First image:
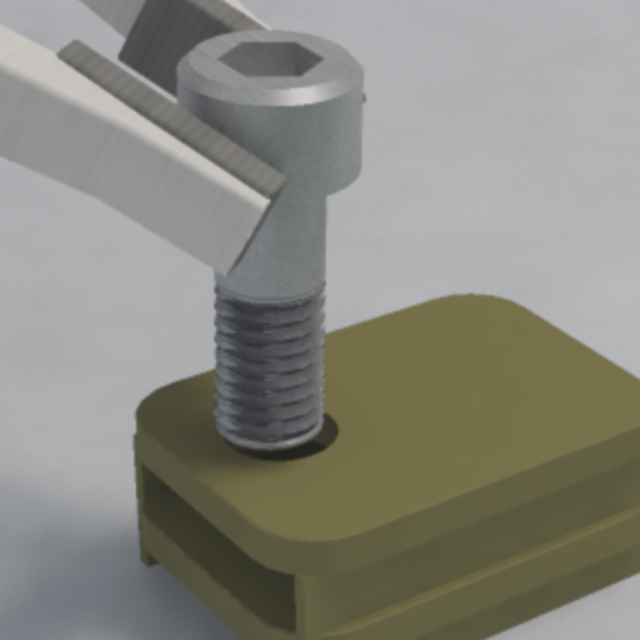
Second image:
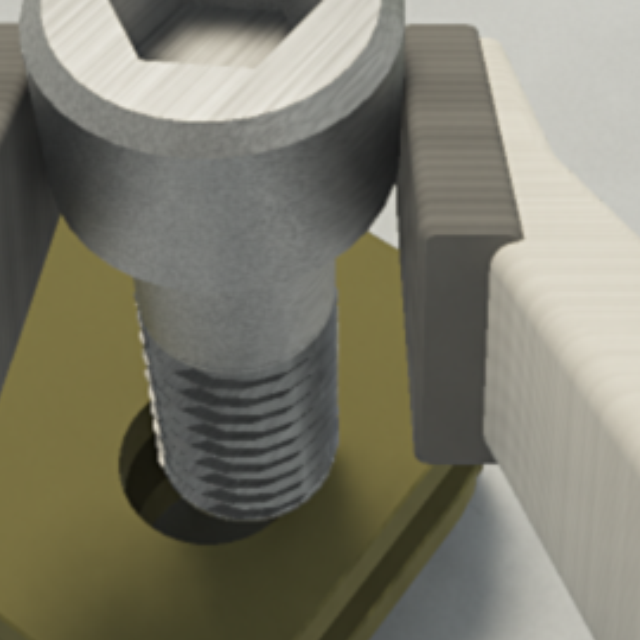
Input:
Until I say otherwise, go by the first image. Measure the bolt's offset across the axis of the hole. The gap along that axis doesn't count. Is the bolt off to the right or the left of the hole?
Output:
It's off to the left.

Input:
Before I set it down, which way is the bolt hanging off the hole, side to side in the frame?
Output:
Left

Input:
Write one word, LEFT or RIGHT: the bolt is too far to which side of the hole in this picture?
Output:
LEFT

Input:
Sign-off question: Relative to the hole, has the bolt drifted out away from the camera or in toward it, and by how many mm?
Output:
In toward the camera, 3.8 mm

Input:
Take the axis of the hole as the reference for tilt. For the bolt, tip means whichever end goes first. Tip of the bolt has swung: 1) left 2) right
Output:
1

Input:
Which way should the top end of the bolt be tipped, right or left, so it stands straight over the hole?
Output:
It should be tipped left.
